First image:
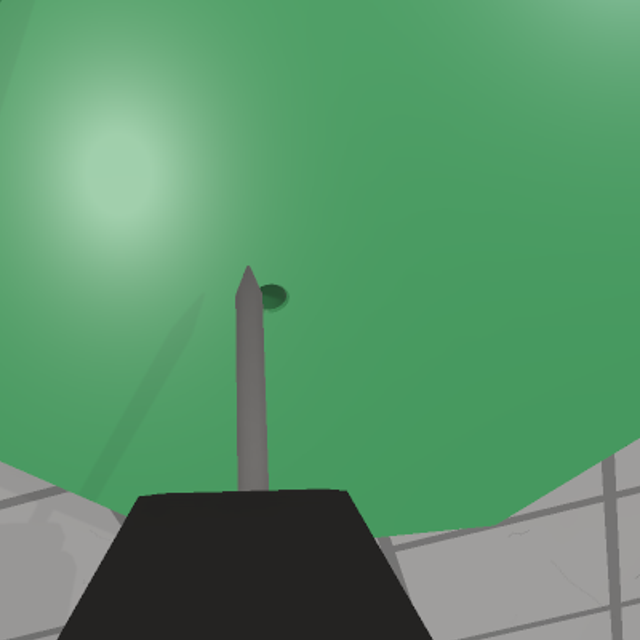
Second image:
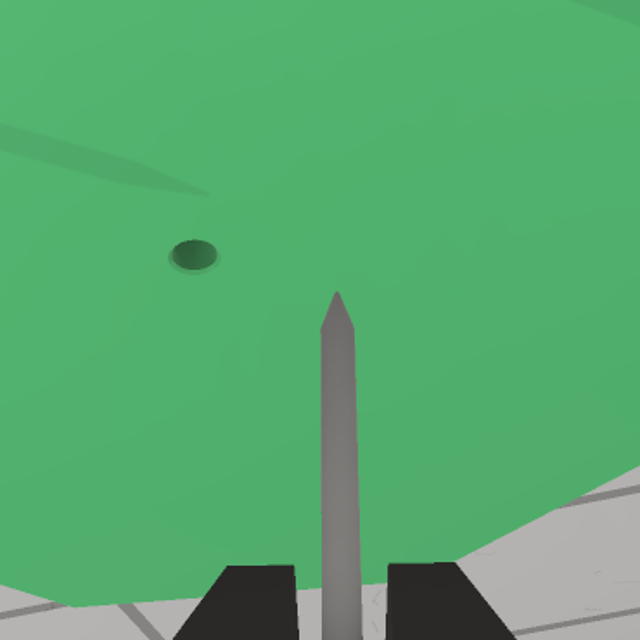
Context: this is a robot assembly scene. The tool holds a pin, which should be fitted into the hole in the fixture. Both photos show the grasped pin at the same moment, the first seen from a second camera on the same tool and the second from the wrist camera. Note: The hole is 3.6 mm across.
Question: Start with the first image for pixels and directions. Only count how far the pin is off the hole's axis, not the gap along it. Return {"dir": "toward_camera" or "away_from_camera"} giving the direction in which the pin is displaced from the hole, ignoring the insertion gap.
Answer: {"dir": "toward_camera"}

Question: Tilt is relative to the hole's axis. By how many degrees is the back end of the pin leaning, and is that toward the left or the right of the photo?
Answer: 5°, toward the left.

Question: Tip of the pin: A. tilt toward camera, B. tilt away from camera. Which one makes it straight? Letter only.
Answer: B

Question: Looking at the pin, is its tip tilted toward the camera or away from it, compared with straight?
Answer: toward

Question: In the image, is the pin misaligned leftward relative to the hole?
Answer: Yes

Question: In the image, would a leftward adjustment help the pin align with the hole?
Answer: No

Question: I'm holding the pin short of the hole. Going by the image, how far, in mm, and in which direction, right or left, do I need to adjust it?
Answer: 2 mm, right
